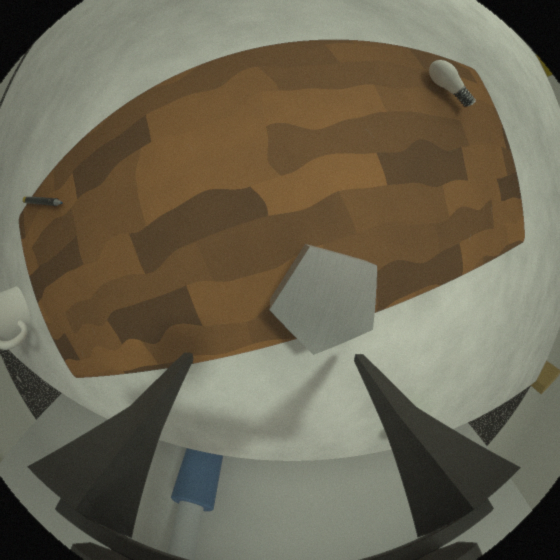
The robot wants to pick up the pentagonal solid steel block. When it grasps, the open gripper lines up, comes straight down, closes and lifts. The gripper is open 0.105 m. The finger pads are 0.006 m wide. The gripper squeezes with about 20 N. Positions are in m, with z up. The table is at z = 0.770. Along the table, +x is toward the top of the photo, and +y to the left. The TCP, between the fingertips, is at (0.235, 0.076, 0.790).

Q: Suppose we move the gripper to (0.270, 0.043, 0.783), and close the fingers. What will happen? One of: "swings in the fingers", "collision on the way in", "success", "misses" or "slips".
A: success

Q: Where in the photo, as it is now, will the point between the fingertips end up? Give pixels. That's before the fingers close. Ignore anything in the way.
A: (328, 302)

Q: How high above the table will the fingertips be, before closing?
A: 0.013 m

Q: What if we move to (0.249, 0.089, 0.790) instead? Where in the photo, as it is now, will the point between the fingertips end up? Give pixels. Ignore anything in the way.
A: (250, 341)
